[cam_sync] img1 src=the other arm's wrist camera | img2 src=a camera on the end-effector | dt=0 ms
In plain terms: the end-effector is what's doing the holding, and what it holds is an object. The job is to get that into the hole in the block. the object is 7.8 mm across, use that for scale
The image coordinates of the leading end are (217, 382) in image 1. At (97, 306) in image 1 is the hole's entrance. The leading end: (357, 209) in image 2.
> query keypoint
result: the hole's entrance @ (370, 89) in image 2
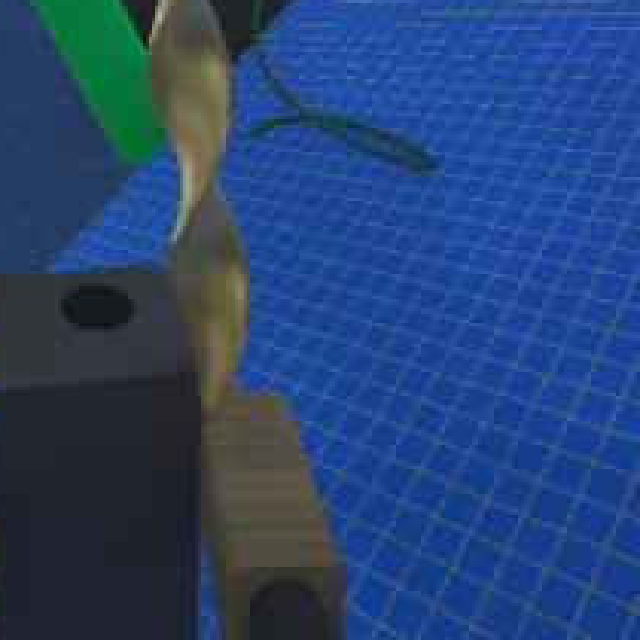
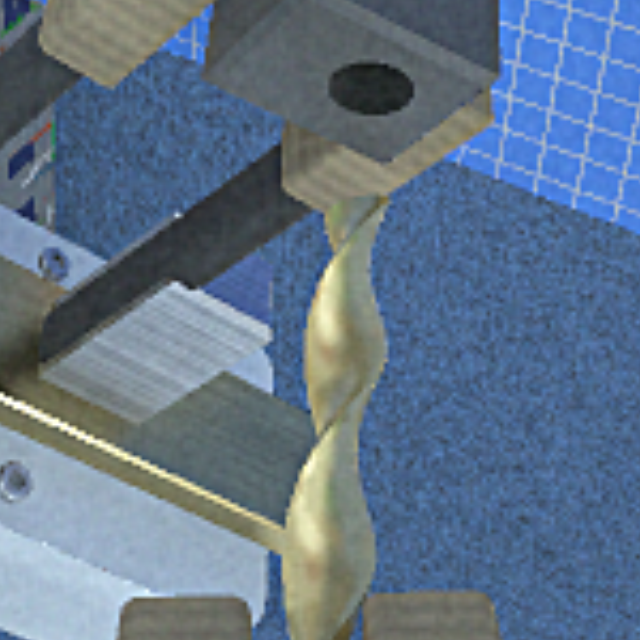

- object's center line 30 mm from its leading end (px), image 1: (189, 82)
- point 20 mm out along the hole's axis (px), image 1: (96, 138)
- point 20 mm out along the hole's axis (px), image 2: (362, 280)
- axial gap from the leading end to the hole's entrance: 1.6 mm
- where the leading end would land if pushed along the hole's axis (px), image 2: (357, 196)
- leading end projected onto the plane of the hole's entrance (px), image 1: (217, 397)

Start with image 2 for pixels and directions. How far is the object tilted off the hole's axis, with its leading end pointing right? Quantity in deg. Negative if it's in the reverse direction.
1

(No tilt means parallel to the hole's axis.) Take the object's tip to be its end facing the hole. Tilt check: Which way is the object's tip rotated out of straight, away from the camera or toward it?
The tip is rotated 7° away from the camera.

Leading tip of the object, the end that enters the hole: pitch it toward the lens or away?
Toward the lens

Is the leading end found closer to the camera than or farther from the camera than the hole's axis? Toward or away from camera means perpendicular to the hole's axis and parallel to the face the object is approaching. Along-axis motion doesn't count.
farther

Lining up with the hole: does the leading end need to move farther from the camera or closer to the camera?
closer

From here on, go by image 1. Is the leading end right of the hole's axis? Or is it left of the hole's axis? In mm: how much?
right, 12.3 mm

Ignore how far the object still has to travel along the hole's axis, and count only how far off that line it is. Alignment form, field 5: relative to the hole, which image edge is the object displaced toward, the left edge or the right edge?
Right edge
